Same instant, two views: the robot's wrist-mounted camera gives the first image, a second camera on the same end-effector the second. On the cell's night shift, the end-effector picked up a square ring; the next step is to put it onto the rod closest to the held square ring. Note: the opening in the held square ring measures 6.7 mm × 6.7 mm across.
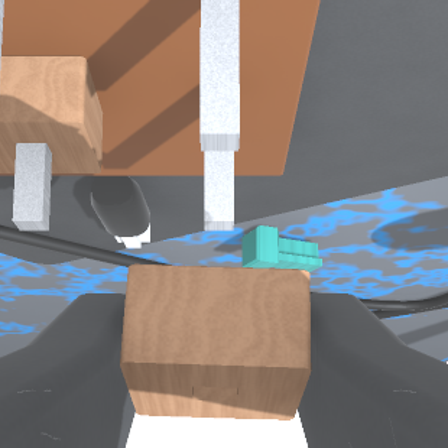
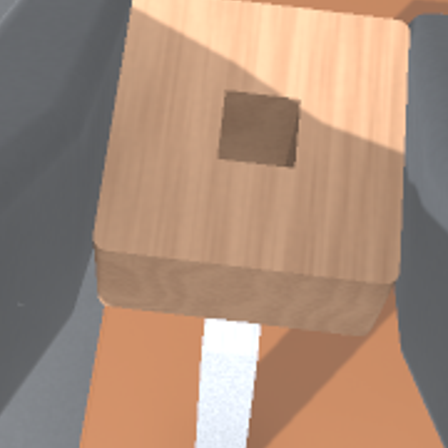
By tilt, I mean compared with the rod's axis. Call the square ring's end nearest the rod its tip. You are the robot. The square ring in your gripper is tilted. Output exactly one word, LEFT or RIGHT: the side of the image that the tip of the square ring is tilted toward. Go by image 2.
LEFT

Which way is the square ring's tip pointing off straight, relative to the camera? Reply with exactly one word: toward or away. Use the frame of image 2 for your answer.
away

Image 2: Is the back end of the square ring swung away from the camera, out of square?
No

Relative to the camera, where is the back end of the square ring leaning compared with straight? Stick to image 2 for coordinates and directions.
Toward the camera
